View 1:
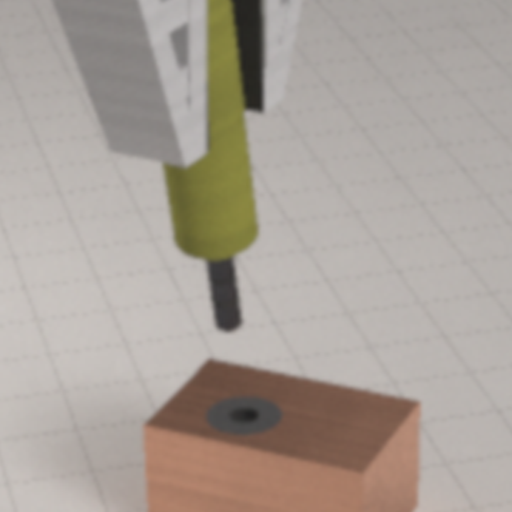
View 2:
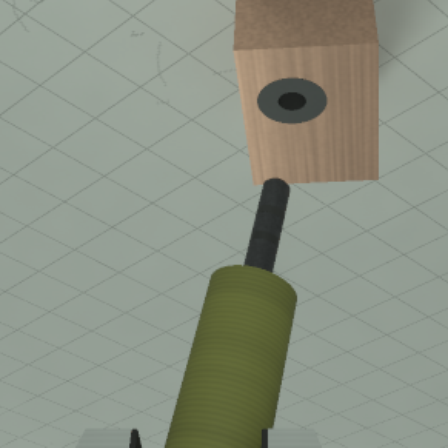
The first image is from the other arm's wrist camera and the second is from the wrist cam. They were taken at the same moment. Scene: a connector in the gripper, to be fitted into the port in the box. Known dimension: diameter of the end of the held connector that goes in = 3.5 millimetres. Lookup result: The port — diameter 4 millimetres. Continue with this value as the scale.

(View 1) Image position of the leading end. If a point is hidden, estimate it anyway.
(229, 326)
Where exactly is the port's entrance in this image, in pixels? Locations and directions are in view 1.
(244, 415)
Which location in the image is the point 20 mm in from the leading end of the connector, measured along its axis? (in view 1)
(210, 192)
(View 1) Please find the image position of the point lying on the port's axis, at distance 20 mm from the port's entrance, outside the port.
(240, 274)
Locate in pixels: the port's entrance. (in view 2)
(292, 101)
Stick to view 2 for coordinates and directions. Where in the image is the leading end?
(277, 183)
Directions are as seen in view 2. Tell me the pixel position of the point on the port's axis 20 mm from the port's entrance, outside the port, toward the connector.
(294, 232)
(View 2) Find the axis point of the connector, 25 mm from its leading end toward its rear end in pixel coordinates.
(230, 391)
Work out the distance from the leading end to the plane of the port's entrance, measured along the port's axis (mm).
13.6 mm
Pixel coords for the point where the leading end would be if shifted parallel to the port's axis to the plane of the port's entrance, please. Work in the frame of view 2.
(277, 98)
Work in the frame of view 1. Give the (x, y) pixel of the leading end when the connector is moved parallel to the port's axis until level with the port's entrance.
(232, 421)
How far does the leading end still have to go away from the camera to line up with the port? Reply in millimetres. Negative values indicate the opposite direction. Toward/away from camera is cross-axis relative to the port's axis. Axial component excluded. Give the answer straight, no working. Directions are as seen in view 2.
0.6
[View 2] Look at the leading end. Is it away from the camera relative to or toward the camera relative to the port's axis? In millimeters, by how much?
Toward, 0.6 mm
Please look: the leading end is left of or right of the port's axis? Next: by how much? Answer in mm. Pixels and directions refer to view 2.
Left, 2.0 mm
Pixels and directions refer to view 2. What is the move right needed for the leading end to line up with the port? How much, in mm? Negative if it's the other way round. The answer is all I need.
2.0
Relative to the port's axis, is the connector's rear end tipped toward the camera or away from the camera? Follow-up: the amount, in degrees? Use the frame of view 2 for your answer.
Away, 1°
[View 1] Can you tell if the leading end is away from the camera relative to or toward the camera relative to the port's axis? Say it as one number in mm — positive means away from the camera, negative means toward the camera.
-1.5
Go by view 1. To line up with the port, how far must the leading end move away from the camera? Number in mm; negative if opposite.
1.5
